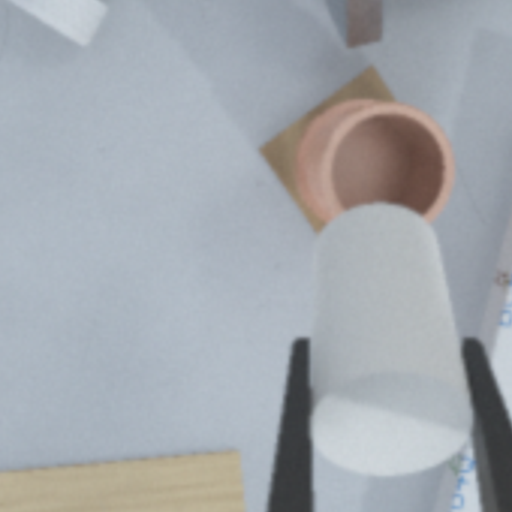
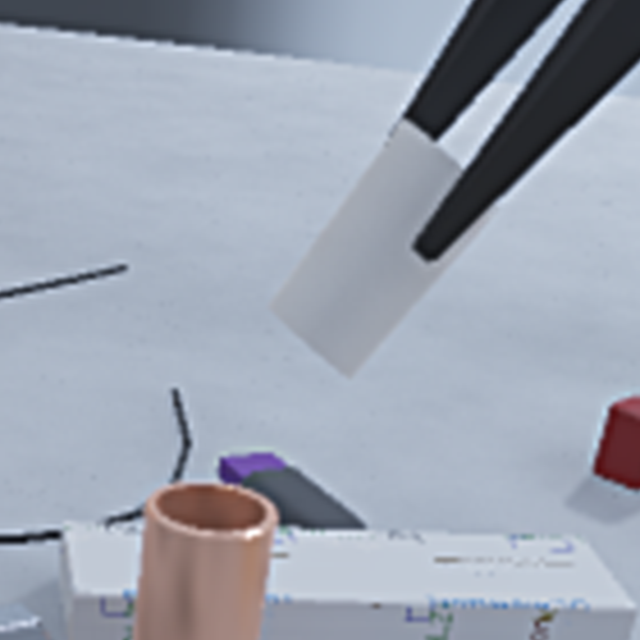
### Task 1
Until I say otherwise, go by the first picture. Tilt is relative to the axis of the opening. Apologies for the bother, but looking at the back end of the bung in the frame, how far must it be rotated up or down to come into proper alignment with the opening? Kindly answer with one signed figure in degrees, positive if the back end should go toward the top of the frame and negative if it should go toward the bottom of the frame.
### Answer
+34.5°
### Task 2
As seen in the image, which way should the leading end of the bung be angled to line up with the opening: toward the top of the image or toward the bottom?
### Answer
bottom
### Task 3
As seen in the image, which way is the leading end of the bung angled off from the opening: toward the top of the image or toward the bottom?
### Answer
top
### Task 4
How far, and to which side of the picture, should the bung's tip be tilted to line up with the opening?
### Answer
2.6° to the left
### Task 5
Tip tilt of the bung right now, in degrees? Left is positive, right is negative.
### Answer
-2.6°
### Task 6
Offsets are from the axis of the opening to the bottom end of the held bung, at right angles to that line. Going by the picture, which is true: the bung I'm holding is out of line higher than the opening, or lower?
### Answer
lower
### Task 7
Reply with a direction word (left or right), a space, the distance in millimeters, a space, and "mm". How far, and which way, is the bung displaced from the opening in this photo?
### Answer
left 7.3 mm
